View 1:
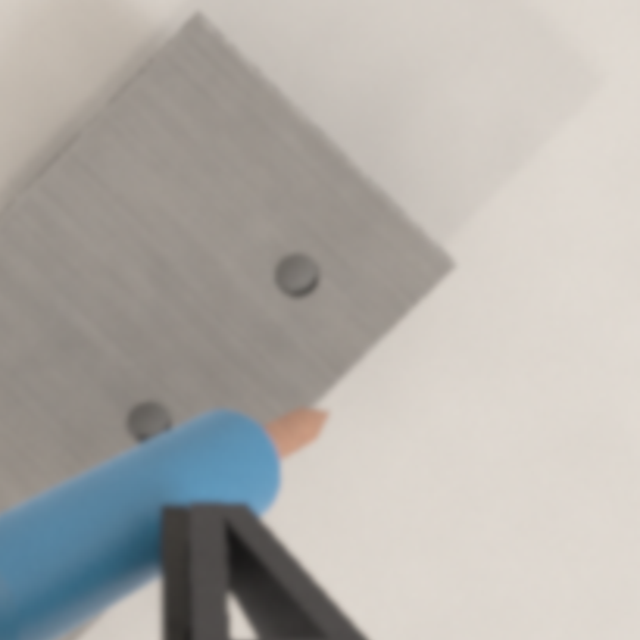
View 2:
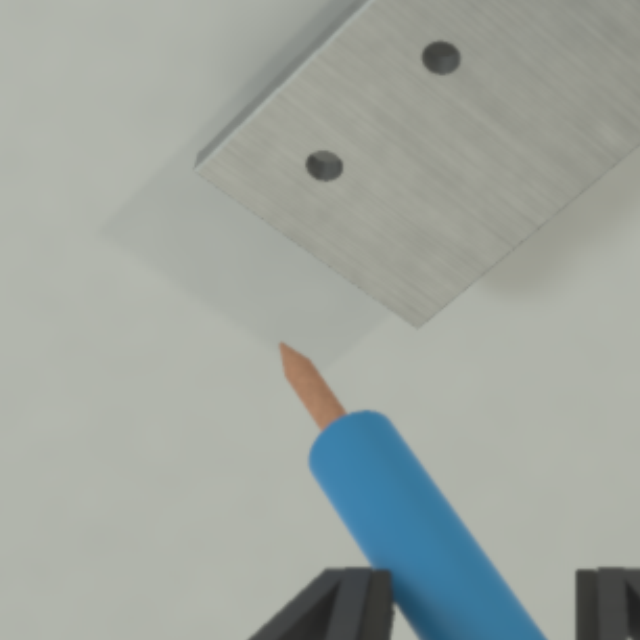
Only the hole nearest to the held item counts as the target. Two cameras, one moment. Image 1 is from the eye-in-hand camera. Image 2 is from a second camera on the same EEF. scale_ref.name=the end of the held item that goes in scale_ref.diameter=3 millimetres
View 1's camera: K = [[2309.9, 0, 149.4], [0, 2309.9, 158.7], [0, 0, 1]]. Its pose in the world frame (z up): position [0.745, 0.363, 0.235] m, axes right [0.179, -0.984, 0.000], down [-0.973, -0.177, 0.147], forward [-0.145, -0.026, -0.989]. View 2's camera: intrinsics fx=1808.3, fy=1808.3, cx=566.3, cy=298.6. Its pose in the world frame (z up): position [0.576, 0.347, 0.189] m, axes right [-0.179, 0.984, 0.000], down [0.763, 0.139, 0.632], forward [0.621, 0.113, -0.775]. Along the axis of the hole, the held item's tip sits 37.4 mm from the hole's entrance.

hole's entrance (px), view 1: (296, 275)
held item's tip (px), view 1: (327, 413)
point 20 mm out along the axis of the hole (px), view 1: (310, 319)
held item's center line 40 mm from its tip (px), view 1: (78, 548)
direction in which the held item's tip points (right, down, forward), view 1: [0.49, -0.14, 0.86]
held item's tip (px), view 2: (281, 343)
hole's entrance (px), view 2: (324, 166)
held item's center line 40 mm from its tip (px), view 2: (456, 602)
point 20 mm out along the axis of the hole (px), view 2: (305, 269)
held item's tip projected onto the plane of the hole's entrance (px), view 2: (319, 137)
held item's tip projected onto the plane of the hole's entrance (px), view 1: (298, 316)
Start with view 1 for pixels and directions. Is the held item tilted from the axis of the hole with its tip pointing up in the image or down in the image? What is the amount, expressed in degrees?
0°
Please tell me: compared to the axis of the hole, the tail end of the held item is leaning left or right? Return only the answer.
left
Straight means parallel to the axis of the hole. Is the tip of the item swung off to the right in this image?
Yes.
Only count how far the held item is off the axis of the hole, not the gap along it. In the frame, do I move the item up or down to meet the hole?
up
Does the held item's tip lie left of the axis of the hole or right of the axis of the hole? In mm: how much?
right, 0.2 mm
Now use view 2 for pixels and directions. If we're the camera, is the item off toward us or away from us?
toward us
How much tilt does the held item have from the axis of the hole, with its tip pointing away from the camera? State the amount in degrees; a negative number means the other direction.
8
